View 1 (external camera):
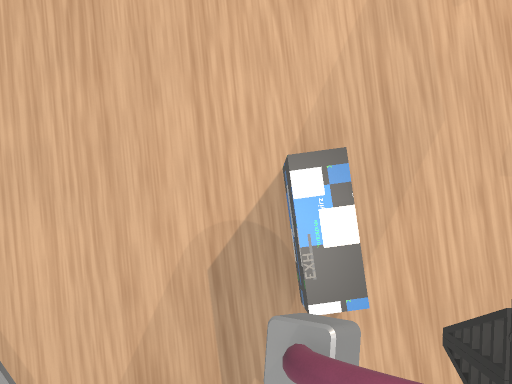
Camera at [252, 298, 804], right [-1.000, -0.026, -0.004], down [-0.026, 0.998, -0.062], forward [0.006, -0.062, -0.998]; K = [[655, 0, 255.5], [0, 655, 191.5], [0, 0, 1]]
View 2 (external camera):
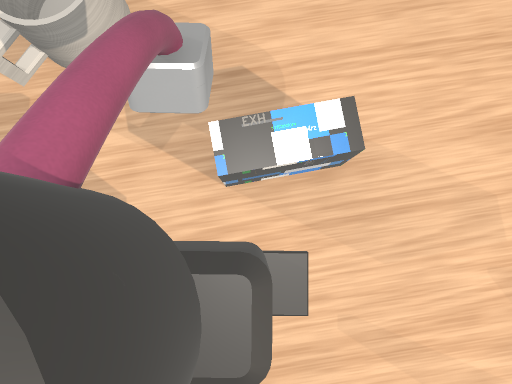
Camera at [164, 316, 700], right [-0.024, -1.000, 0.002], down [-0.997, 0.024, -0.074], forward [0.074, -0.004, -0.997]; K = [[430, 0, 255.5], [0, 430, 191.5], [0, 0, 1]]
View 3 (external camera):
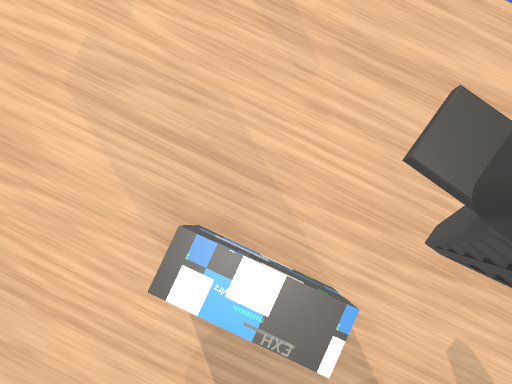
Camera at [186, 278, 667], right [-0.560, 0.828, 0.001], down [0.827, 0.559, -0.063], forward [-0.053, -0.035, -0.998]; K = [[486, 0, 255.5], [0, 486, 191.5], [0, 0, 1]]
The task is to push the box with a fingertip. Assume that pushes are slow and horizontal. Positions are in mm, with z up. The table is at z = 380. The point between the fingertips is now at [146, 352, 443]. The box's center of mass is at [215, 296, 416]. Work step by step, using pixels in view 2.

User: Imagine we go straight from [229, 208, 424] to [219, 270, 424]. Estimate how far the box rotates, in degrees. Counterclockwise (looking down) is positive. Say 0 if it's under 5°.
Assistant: Center of mass: [282, 146]
Path: [418, 119] to [323, 137]
The line of the push goes through the center of mass.
That leaves almost no lever to turn it.
Answer: 0
